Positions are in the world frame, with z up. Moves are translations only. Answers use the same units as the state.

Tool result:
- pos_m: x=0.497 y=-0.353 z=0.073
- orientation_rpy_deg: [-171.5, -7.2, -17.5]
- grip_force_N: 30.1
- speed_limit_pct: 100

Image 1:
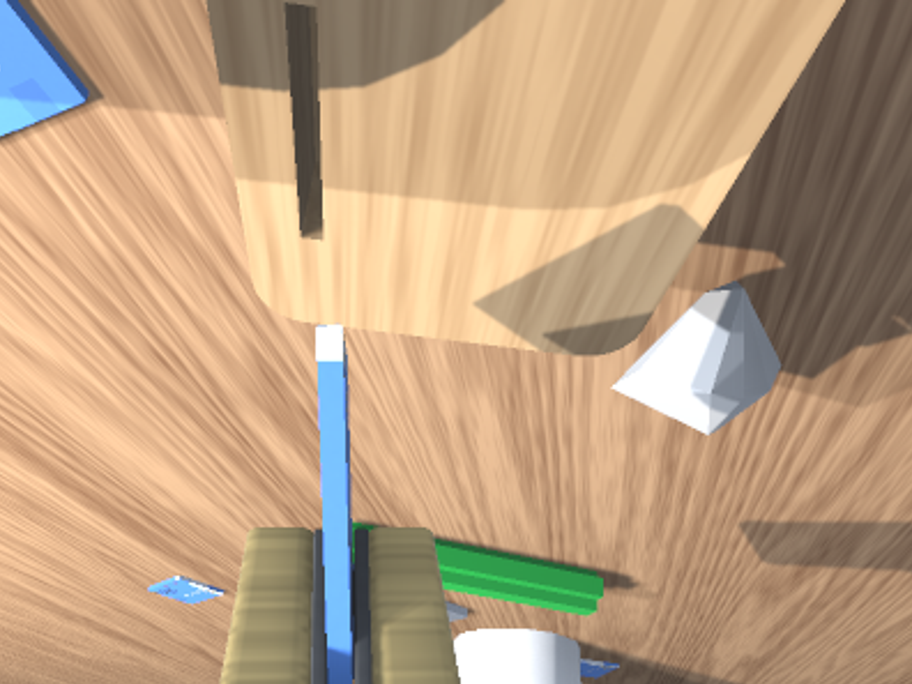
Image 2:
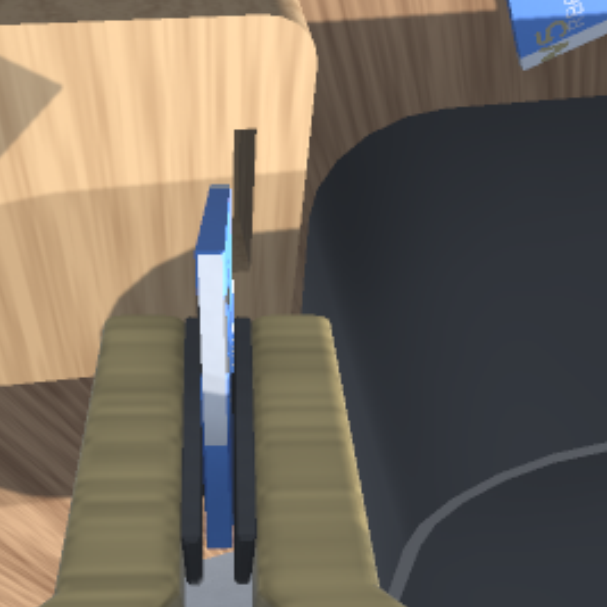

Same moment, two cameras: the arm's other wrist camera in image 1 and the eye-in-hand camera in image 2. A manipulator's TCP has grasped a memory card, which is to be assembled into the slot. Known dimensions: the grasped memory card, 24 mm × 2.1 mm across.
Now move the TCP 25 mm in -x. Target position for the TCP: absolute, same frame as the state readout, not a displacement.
x=0.472 y=-0.353 z=0.073
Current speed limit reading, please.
100%
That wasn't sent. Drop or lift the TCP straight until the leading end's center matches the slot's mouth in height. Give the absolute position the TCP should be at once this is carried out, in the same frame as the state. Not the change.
x=0.497 y=-0.353 z=0.053
